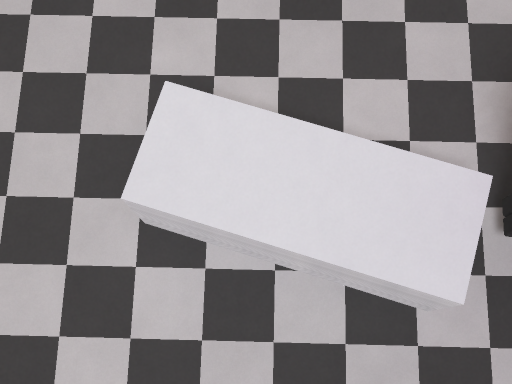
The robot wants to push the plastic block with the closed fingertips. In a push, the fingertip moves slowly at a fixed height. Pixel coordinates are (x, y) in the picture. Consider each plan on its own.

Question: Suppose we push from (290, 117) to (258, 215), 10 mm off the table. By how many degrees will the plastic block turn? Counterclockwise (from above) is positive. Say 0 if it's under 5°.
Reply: 33

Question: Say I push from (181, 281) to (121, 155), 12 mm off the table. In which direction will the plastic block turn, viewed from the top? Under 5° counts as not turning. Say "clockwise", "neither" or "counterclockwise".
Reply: clockwise

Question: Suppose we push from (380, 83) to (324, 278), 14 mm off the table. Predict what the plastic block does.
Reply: It slides, and turns clockwise by about 45° (seen from above).

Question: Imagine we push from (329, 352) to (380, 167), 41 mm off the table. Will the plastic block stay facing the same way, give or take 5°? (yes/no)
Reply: no

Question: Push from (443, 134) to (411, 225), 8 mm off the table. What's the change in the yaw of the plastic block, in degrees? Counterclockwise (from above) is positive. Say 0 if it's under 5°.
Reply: -21

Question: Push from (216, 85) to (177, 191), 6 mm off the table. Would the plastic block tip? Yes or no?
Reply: No
